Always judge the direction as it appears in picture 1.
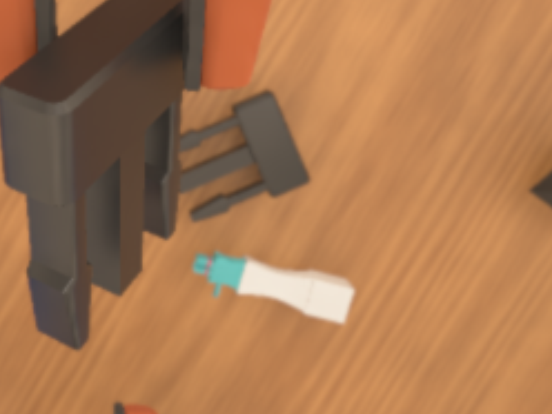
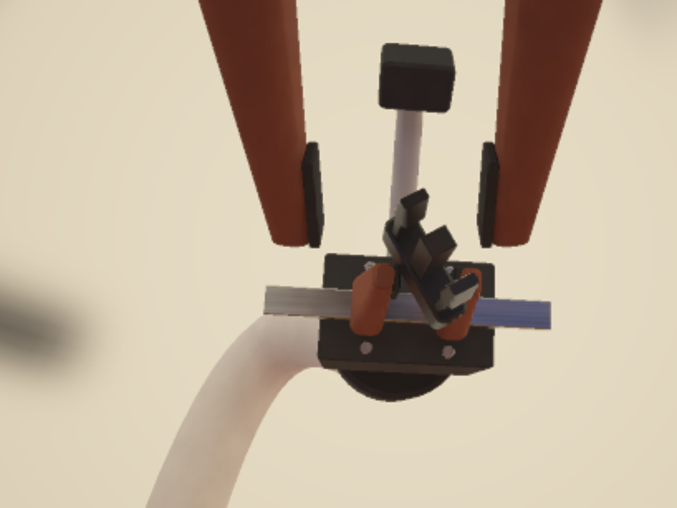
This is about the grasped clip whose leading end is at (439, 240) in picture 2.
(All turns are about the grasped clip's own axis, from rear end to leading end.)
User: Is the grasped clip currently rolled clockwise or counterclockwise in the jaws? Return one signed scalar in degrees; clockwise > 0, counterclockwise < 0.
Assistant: +31

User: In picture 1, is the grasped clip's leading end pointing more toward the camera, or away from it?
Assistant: Away
